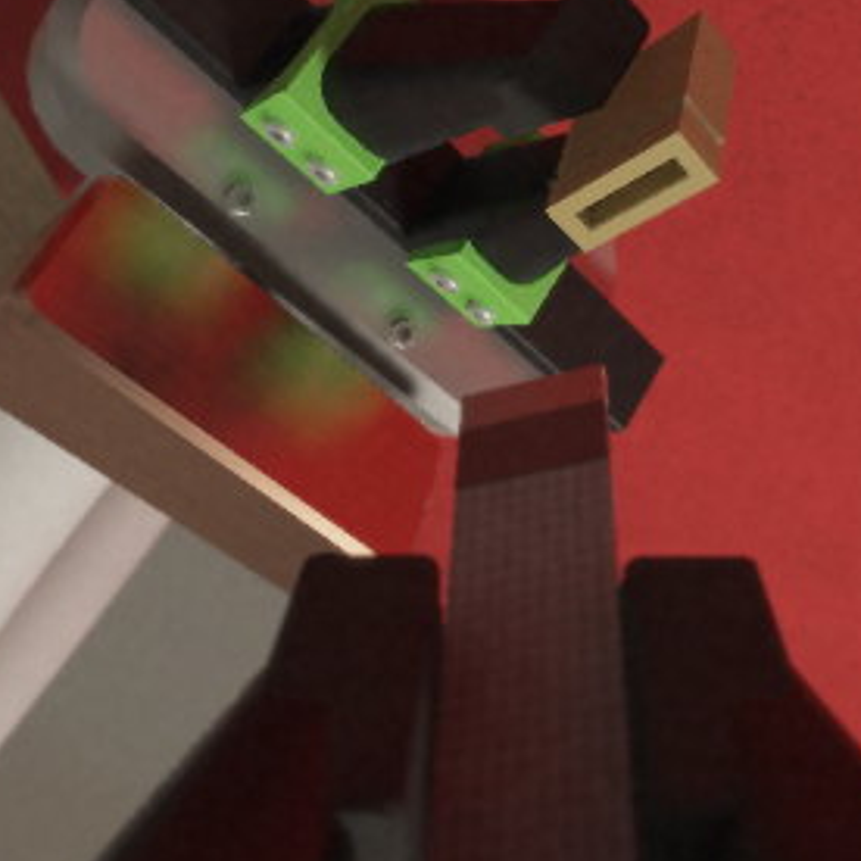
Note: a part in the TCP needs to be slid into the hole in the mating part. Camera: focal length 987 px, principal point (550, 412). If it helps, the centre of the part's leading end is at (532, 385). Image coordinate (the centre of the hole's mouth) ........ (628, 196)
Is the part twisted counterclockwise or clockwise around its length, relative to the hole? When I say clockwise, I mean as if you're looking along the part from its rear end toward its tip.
Clockwise
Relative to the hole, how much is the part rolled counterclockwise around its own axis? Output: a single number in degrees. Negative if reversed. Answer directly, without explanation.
-24
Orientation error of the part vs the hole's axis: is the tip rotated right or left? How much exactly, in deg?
Left, 10 deg
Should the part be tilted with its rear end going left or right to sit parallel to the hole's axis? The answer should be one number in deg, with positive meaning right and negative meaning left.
-10
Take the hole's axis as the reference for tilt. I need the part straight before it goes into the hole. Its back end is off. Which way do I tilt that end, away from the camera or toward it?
Away from the camera.
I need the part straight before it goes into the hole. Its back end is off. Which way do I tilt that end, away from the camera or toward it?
Away from the camera.
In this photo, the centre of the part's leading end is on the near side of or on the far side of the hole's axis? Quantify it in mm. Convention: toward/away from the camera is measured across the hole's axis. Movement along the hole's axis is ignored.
Near side, 3.4 mm
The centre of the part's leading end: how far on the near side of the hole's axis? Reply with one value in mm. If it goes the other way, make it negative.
3.4
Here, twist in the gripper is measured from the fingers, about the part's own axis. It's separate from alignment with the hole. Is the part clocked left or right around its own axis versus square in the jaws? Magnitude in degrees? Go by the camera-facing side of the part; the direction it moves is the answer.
Left, 18 deg
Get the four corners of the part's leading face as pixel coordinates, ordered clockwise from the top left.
(461, 396), (601, 363), (605, 374), (466, 406)
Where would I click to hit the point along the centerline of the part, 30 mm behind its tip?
(530, 728)
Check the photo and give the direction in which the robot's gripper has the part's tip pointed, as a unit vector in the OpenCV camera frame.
[-0.01, -0.70, 0.72]
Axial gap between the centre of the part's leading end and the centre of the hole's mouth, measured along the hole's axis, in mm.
30.0 mm
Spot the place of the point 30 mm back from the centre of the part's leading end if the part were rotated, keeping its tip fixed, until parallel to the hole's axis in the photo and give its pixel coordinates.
(433, 746)
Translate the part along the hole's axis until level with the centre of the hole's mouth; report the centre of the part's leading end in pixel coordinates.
(594, 160)
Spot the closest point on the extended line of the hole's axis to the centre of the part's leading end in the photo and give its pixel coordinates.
(576, 422)
